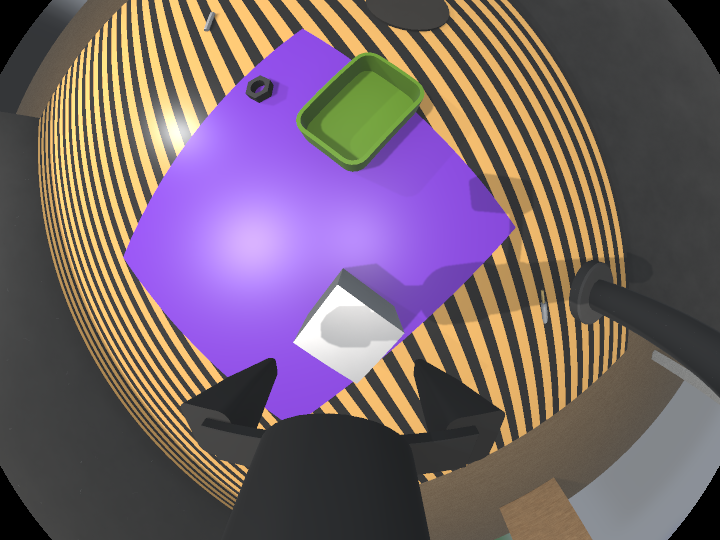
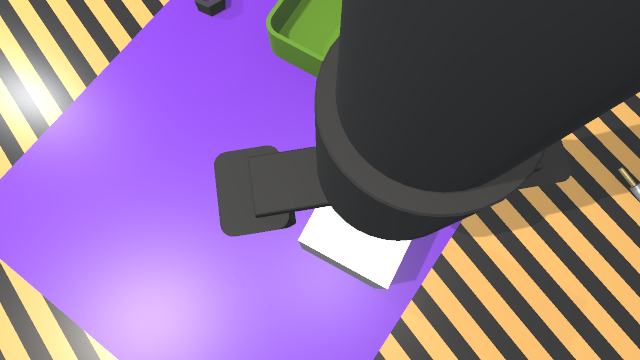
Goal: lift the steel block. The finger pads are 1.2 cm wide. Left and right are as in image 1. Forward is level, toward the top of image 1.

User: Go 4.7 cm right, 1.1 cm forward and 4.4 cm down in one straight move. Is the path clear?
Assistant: Yes.
